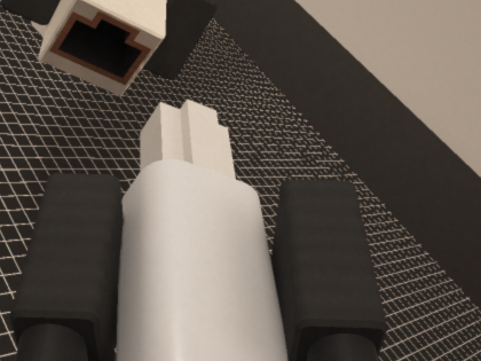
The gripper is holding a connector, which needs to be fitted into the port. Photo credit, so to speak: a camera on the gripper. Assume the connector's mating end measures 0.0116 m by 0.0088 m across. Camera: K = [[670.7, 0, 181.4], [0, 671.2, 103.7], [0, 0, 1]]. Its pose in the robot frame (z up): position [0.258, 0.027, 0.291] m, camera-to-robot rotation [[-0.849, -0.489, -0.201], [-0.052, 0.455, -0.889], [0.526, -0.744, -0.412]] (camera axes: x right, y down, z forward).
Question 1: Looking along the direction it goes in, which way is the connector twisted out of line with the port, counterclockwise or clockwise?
It's twisted 3° counterclockwise out of line.

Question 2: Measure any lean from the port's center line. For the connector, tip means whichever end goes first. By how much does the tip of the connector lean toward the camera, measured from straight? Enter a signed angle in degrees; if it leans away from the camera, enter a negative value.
-4°

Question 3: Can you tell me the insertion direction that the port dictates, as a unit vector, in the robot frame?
[0.18, -0.96, 0.19]

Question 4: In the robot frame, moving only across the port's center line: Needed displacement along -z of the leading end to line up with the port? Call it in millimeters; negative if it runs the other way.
+2.7

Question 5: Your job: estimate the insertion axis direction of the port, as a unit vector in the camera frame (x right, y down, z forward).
[0.00, -0.67, 0.74]

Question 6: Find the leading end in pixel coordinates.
[184, 129]

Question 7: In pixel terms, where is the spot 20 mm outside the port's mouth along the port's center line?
[87, 137]

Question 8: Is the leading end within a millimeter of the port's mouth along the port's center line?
no

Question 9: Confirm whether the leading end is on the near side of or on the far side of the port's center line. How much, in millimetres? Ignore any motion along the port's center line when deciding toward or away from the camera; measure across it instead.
4.0 mm to the far side

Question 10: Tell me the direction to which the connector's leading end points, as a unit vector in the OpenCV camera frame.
[-0.05, -0.63, 0.78]

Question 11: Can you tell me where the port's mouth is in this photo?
[100, 50]

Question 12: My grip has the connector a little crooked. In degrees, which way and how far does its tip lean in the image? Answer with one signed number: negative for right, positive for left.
3°

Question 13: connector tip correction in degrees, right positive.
3

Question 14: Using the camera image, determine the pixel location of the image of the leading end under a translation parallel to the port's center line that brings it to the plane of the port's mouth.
[184, 75]

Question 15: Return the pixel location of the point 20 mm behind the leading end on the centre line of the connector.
[192, 229]

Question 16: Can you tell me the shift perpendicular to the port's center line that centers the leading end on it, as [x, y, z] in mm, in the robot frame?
[14.2, 2.0, -2.7]

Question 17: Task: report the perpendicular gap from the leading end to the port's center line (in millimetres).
14.6
